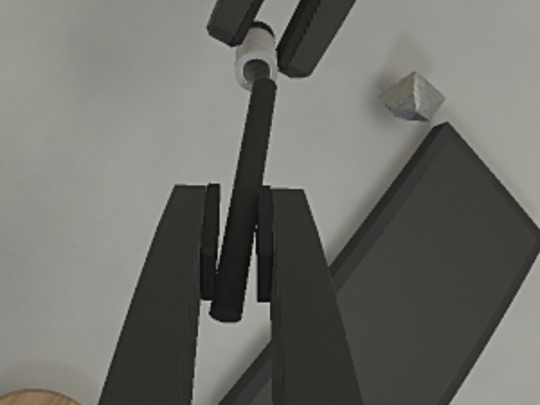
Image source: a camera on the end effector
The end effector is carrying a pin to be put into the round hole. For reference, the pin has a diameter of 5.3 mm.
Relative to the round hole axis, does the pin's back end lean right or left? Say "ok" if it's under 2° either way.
Left

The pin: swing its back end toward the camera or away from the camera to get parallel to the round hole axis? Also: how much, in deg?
Toward, 19°

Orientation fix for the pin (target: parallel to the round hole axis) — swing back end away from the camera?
No

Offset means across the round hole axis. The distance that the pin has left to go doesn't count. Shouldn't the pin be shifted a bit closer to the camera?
Yes

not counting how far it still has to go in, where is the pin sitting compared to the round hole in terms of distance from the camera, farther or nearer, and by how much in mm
farther, 3 mm

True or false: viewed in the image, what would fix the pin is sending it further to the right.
False

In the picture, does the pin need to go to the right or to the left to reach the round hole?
It needs to go to the left.

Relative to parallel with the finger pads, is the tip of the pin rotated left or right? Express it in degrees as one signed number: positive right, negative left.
7
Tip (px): [264, 86]
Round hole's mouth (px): [256, 72]
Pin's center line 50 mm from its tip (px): [229, 290]
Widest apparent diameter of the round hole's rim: 28 px
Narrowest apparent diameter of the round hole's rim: 26 px
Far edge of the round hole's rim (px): [256, 85]
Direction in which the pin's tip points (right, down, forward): [0.13, -0.72, 0.68]
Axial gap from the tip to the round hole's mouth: 1 mm
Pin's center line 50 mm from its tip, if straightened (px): [270, 219]
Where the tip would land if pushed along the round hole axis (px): [264, 84]
